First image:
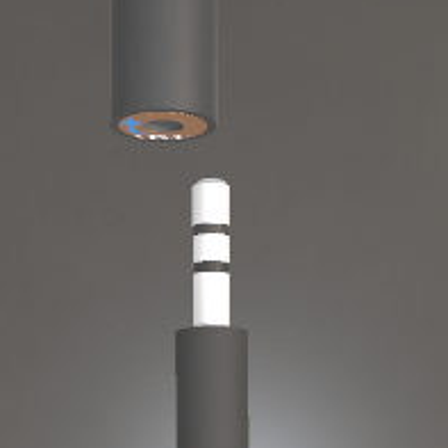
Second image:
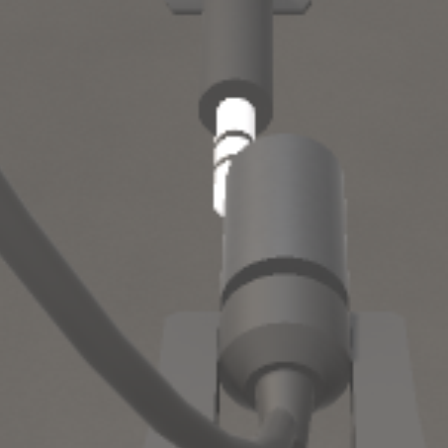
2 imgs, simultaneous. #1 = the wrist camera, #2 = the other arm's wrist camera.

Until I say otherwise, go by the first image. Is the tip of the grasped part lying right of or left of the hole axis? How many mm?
right, 4 mm
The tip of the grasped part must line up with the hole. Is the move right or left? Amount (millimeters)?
left, 4 mm
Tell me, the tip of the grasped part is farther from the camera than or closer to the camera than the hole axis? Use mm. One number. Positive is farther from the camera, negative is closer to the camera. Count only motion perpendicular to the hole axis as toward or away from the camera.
5
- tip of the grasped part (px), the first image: (210, 181)
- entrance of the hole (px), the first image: (162, 126)
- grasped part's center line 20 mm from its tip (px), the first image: (212, 395)
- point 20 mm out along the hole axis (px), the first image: (162, 350)
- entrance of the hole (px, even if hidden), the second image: (284, 182)
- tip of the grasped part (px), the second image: (234, 207)
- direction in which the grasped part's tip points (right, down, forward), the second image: [0.01, 0.71, -0.70]
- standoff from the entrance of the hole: 4 mm
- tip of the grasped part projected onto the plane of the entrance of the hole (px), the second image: (233, 233)
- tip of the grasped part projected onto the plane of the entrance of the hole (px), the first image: (211, 144)
